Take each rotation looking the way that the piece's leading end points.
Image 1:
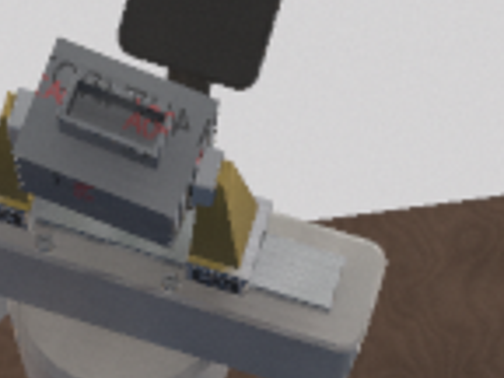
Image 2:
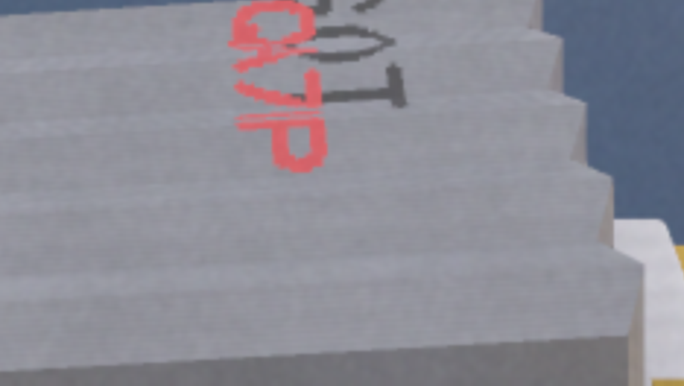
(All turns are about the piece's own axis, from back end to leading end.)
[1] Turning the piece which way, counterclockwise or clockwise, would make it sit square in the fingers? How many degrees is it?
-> clockwise, 4 deg
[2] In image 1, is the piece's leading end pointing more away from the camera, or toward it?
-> toward
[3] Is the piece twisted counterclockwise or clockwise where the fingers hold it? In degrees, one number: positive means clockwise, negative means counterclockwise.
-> -4
